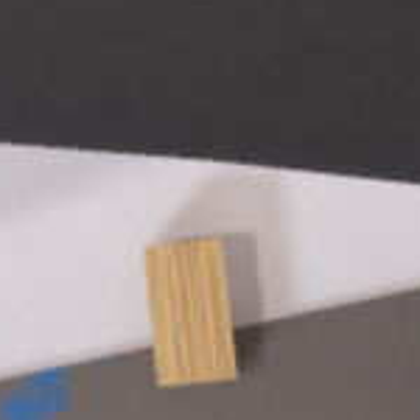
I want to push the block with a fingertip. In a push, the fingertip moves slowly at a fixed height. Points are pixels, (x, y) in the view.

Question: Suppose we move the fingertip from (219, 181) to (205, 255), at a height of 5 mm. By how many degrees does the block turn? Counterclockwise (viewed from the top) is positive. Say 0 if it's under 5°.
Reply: 0
